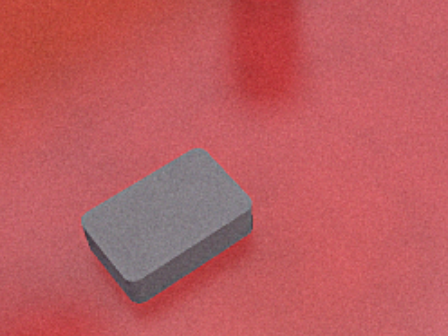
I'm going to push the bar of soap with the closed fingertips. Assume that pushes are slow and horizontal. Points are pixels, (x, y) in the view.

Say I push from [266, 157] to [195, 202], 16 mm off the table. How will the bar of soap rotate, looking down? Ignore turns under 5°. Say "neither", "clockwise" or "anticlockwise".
neither
